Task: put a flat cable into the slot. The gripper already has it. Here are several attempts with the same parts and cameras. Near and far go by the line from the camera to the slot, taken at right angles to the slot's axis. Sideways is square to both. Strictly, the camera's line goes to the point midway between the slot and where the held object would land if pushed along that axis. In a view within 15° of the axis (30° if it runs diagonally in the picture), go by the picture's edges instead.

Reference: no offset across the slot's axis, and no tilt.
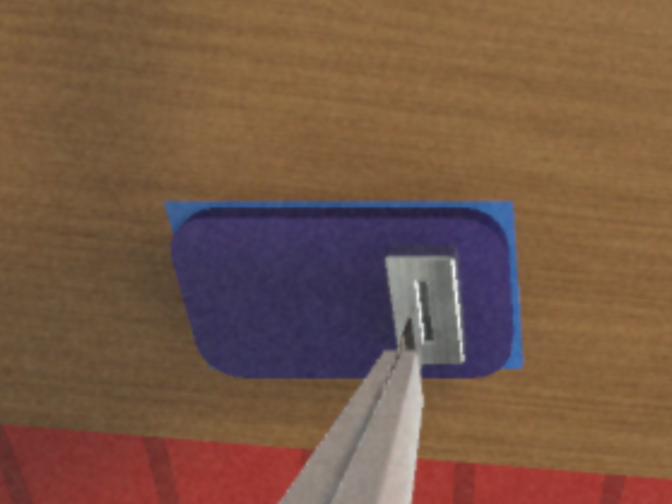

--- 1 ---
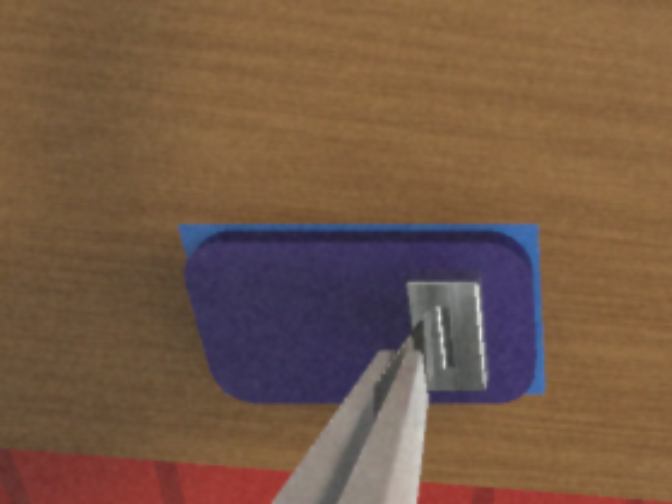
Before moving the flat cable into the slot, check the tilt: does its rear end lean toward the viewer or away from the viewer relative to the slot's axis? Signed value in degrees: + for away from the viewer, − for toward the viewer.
-6
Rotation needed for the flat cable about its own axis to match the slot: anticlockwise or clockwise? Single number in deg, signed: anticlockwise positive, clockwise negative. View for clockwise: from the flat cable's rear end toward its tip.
0

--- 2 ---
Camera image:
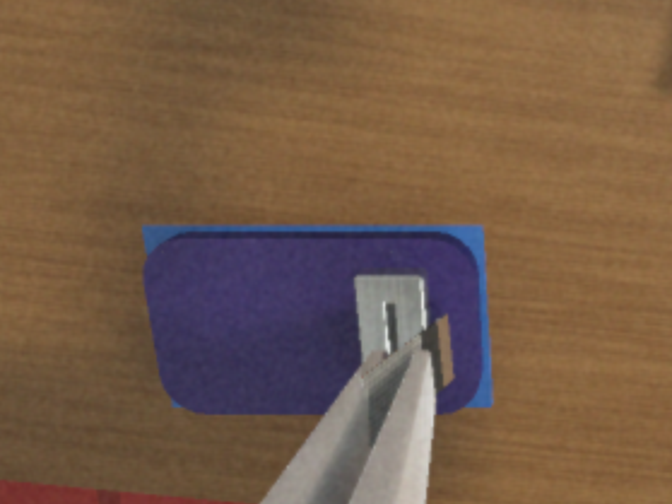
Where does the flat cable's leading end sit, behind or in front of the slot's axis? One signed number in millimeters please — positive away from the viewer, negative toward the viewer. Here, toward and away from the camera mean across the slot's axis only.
-6.9
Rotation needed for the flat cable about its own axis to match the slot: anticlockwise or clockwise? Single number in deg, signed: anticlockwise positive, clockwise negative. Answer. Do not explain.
-3

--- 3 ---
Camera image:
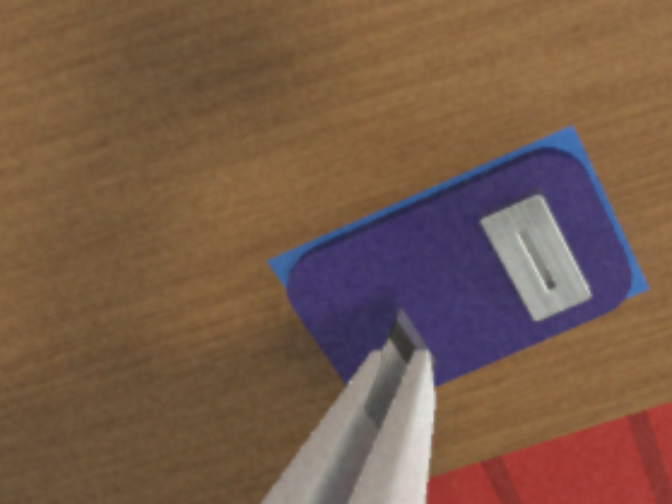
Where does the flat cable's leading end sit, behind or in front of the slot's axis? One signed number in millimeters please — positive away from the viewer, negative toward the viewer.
13.3
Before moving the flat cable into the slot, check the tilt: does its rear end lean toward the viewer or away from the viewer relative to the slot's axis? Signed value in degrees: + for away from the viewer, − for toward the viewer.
5
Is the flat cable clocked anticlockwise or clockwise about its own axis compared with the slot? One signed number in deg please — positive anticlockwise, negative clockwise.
0

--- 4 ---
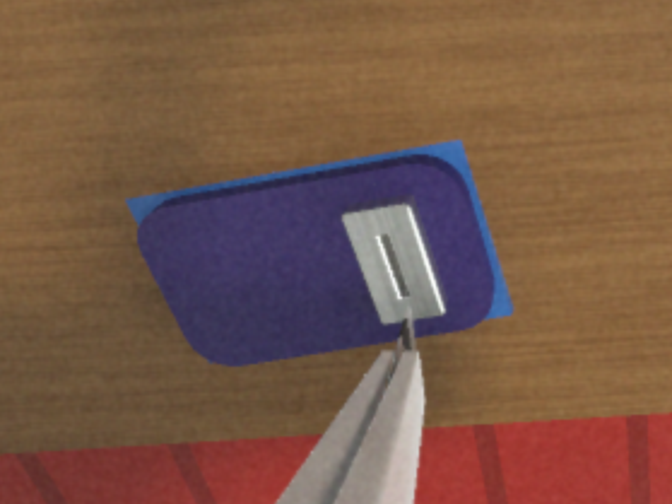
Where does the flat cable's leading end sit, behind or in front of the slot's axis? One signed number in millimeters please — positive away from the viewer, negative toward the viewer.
8.0
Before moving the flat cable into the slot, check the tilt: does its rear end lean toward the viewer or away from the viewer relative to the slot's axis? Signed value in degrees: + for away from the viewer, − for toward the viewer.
-1
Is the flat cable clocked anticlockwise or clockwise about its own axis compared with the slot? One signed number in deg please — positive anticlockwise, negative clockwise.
-11

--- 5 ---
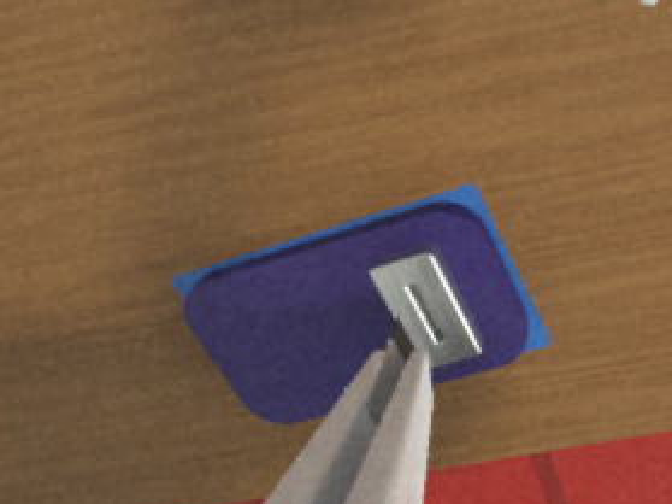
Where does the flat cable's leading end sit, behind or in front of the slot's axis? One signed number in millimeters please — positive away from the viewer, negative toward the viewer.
-0.5
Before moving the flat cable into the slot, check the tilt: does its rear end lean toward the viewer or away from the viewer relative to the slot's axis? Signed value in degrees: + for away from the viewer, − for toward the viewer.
-1
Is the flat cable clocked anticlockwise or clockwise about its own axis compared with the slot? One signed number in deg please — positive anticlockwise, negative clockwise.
0

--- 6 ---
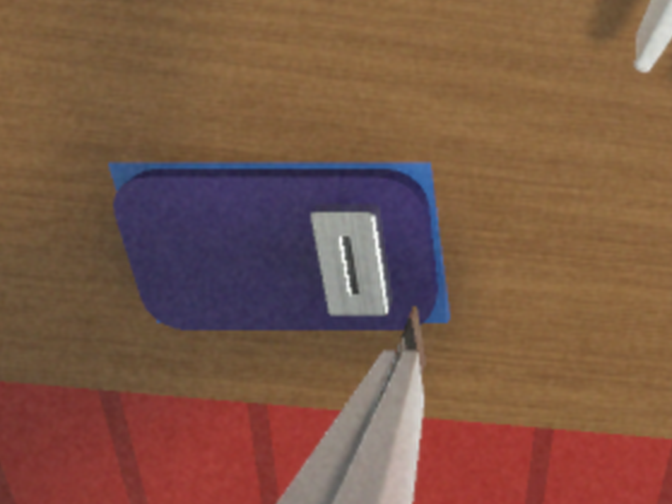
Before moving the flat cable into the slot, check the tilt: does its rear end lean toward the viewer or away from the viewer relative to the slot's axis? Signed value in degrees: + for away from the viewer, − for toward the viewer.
1
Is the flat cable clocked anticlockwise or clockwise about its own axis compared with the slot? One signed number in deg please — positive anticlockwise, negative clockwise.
2

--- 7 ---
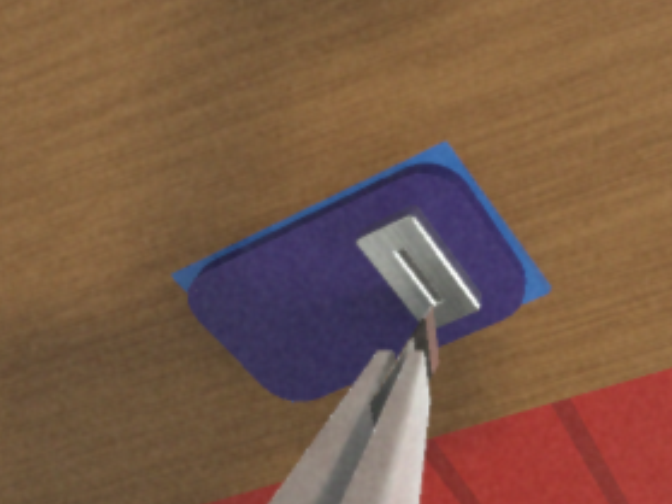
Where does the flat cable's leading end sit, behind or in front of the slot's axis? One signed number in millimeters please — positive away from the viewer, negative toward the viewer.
3.3
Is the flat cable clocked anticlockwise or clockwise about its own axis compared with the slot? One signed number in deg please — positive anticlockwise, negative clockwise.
-27
